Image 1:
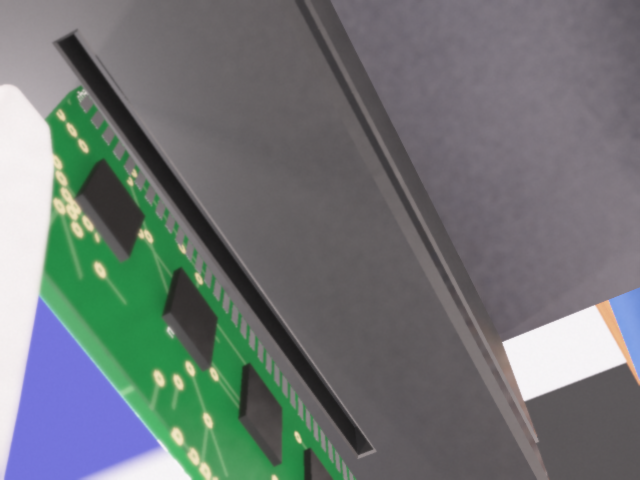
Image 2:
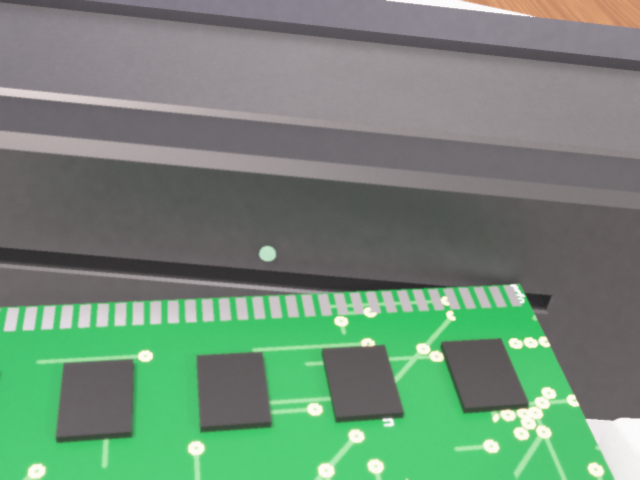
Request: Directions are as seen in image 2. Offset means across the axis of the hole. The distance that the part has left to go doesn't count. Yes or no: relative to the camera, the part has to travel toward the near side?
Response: No

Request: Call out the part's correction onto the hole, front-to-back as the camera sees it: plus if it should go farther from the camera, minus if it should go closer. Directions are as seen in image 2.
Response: +1.1 mm

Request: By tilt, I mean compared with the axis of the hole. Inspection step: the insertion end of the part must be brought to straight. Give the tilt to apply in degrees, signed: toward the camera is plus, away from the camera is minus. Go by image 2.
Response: -3°

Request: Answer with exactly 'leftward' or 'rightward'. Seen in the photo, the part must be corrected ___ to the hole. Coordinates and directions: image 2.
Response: rightward

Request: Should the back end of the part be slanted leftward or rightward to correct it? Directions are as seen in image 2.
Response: It should be slanted leftward.

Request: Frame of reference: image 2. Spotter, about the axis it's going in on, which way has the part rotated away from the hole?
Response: Counterclockwise

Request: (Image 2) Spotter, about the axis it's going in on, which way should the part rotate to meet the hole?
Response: Clockwise

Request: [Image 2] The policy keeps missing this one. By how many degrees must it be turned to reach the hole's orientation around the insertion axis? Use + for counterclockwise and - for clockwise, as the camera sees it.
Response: -2°
